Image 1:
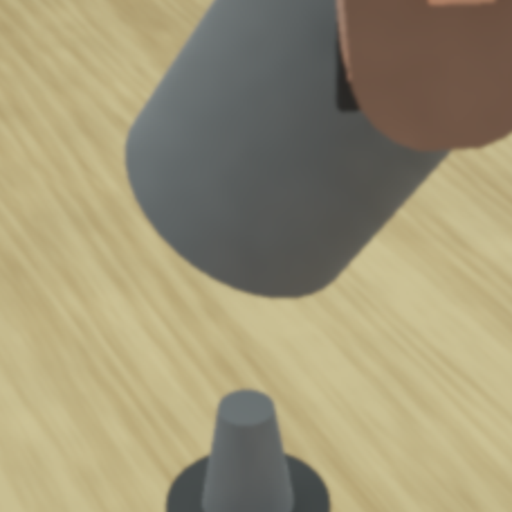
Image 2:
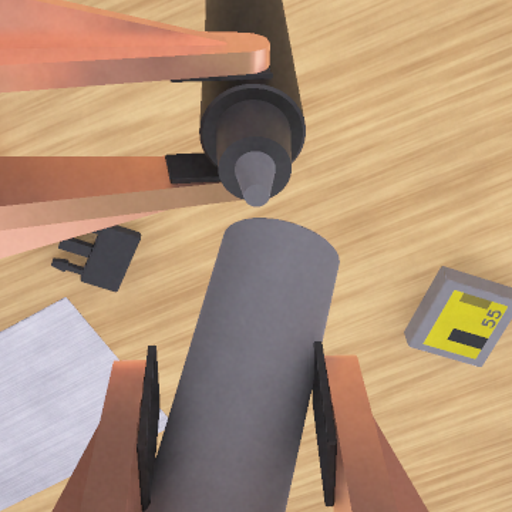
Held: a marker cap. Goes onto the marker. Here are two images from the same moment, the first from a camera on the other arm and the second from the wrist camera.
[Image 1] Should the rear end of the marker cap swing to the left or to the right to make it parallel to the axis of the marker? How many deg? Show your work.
Leading end at [239, 195]
10 mm back along its center line: [313, 100]
If it were straight, that would be at [236, 61]
The difference has a component of 75.3 px to the right
At about 15.59 px/mm, that's 75.3 / 15.59 = 4.8 mm
Its rear end leans asin(4.8 / 10) = 29° that way, so its leading end points to the left
Answer: 29 degrees left
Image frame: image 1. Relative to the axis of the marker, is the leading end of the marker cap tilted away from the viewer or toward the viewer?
away
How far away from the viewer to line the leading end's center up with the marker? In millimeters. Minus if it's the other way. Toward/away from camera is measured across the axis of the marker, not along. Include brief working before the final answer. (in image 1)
Image 1: leading end at [239, 195], marker at [246, 407]
Image 2: leading end at [281, 248], marker at [256, 195]
Let g be the gap along the axis, d the offset away from image 1's camera, and s the offset to the right in image 1
s ≈ -0.2 mm
In image 1 it looks 14.3 mm out along the axis: 0.78 g + 0.63 d = 14.3
In image 2 it looks 3.1 mm across the axis (right is positive): 1.0 d - 0.09 s = 3.1
Solving: g = 15.8 mm, d = 3.1 mm
Answer: -3.1
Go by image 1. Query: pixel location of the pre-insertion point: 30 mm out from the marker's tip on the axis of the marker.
[238, 22]
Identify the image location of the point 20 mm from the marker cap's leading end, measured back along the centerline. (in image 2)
[248, 376]
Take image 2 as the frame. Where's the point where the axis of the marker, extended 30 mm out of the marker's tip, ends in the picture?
[264, 307]
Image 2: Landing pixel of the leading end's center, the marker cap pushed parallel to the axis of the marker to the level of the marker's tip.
[275, 195]
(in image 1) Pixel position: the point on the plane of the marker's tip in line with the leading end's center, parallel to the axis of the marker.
[243, 380]
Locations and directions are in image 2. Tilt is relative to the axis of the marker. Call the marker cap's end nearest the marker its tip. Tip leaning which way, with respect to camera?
Toward the camera.
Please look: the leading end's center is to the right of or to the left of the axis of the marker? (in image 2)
right
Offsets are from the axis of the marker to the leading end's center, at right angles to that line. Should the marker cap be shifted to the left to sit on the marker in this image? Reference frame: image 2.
Yes
